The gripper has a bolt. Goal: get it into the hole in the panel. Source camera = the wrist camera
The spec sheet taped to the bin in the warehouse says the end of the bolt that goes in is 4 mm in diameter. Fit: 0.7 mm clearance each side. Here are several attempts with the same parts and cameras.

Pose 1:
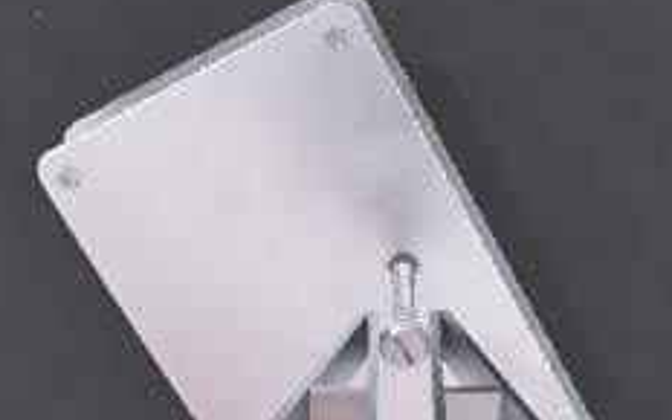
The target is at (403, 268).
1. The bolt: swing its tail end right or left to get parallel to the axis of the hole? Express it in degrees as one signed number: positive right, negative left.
0
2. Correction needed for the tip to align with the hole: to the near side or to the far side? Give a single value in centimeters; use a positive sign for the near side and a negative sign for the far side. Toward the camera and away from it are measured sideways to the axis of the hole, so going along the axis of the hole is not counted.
0.00
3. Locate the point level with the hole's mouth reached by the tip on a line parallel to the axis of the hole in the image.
(403, 268)

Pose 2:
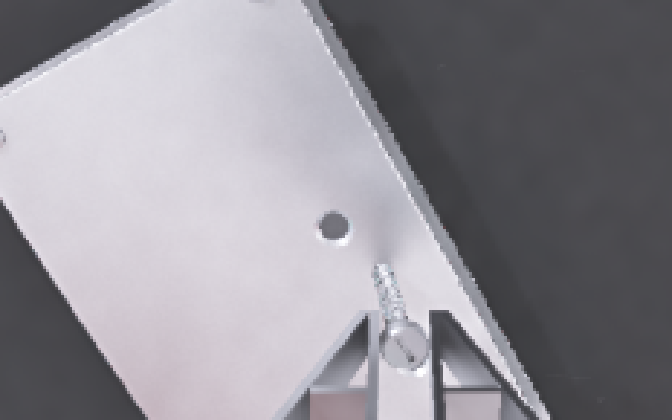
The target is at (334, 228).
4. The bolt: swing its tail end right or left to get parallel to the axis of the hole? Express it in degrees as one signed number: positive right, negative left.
-6
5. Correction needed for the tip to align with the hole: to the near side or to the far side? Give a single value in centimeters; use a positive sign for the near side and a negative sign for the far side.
0.83
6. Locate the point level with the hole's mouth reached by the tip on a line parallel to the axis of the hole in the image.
(381, 271)

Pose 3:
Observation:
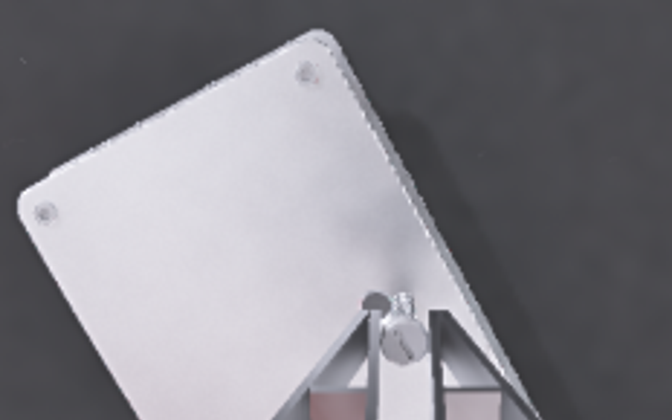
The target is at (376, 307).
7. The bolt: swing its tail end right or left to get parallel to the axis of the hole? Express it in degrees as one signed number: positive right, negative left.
0
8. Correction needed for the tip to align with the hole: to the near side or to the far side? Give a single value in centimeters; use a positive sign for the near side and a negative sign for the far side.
-0.13
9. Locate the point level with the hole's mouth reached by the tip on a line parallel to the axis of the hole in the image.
(403, 301)

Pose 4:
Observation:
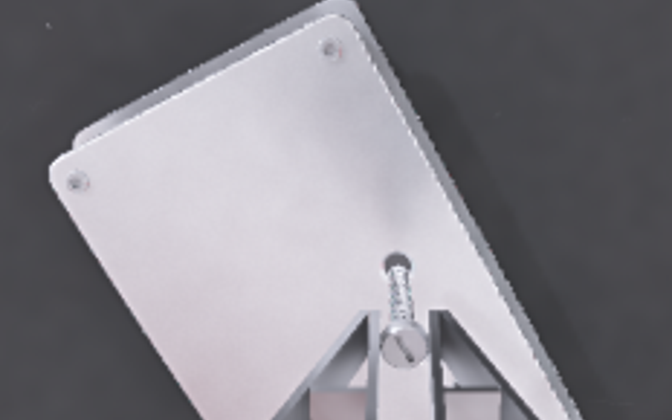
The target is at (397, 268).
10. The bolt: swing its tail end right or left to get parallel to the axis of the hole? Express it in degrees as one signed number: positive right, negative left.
-2
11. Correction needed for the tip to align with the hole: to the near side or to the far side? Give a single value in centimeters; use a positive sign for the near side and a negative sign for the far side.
-0.36
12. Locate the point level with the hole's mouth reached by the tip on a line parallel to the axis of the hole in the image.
(398, 250)

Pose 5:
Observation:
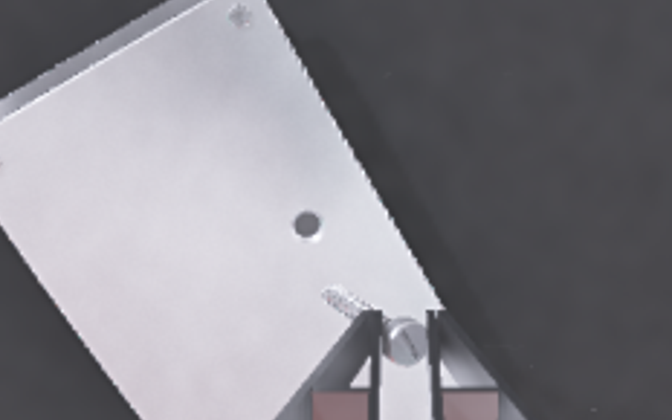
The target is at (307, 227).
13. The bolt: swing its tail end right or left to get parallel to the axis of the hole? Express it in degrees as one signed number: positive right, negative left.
-17
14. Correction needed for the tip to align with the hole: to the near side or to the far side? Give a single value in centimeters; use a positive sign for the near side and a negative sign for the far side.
0.36
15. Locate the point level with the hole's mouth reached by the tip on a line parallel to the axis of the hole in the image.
(313, 242)

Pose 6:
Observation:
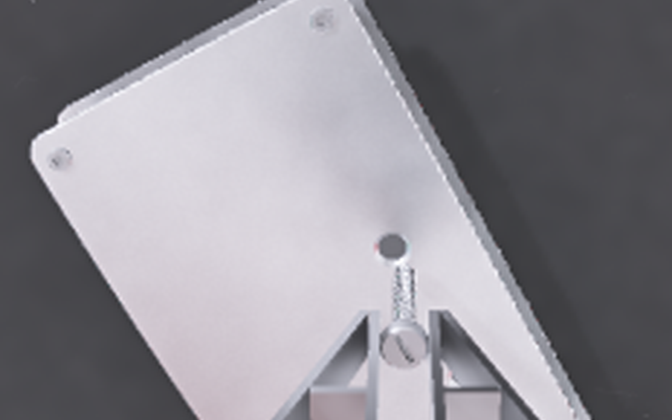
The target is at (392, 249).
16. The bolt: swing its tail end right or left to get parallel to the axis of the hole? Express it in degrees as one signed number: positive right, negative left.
0
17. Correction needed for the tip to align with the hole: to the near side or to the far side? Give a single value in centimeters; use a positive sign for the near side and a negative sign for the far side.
0.26
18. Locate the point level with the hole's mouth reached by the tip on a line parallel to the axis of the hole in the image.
(404, 262)

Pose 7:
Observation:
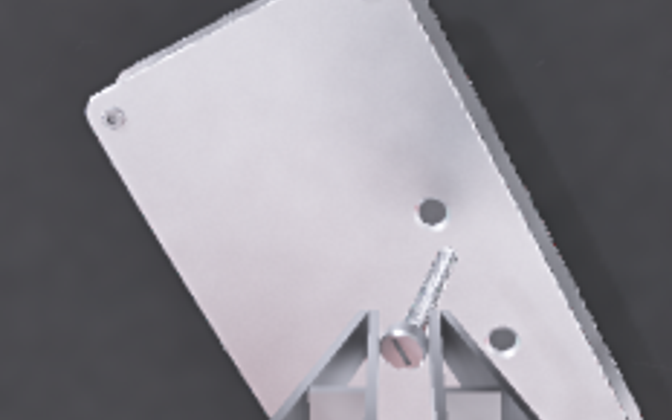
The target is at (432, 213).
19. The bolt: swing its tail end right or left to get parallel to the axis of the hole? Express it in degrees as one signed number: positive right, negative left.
10
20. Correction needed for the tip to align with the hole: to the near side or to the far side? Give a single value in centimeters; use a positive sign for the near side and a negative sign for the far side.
0.25
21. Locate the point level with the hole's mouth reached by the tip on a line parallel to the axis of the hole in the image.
(451, 229)

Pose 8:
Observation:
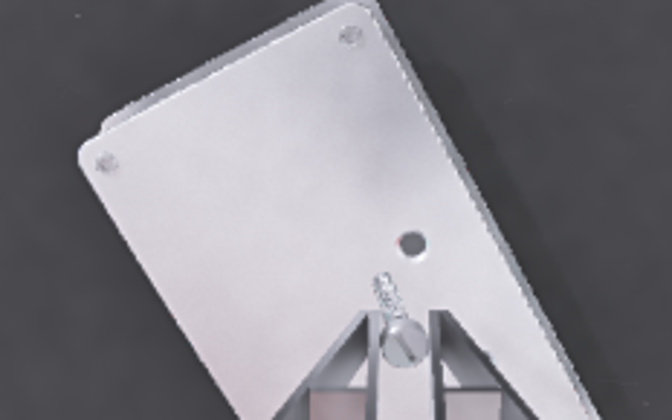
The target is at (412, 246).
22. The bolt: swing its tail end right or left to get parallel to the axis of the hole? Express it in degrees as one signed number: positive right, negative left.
-8
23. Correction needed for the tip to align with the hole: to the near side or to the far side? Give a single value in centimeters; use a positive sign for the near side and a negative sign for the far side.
-0.20
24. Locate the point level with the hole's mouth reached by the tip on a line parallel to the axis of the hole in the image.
(383, 237)
